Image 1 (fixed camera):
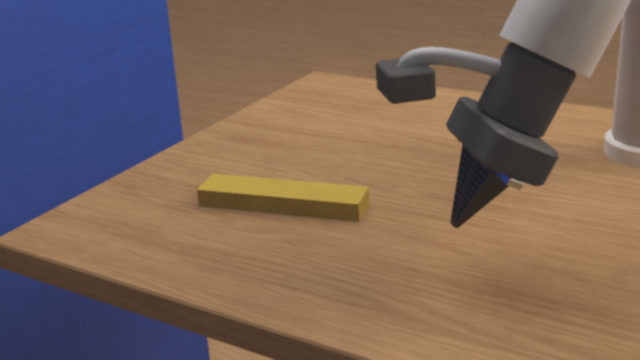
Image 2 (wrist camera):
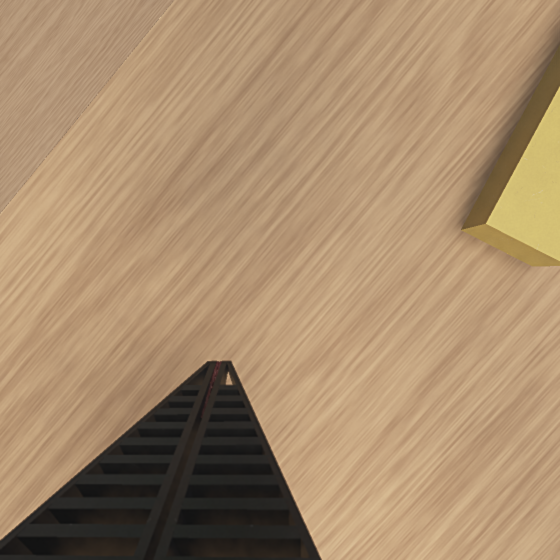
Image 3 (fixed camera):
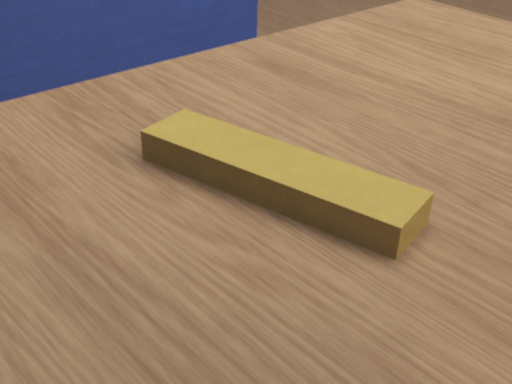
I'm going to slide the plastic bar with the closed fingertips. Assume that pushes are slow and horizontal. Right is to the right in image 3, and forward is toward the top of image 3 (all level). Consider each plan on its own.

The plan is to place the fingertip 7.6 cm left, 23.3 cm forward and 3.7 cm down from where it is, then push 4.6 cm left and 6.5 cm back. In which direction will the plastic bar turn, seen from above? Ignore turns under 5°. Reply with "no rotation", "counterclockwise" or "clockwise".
counterclockwise

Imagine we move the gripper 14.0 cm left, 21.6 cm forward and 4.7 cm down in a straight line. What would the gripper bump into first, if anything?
The plastic bar

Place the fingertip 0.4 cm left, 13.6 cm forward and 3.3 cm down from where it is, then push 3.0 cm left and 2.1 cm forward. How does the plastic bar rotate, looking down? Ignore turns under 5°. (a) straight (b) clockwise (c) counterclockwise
a

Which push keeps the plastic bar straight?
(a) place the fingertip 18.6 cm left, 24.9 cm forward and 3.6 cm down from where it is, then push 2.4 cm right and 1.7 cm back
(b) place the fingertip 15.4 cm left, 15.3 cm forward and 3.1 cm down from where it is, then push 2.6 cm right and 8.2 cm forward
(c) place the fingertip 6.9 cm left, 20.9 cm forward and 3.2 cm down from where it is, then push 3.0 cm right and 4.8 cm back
(a)

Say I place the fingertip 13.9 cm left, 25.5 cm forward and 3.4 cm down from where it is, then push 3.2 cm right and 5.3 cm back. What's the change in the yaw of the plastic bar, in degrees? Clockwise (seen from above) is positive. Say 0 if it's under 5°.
-13

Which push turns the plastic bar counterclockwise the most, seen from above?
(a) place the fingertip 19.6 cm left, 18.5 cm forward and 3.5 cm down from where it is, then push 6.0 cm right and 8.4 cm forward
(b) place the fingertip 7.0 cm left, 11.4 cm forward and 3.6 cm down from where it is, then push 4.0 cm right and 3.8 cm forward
(b)

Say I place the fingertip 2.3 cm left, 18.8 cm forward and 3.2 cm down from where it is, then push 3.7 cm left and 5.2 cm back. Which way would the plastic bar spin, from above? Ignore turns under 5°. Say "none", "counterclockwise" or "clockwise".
clockwise

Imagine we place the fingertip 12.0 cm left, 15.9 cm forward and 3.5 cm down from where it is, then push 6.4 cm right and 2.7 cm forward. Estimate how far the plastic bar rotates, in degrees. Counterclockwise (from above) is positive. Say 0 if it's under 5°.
31

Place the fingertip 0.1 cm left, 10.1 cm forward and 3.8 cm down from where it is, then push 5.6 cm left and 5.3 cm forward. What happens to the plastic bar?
It slides along with almost no turn.
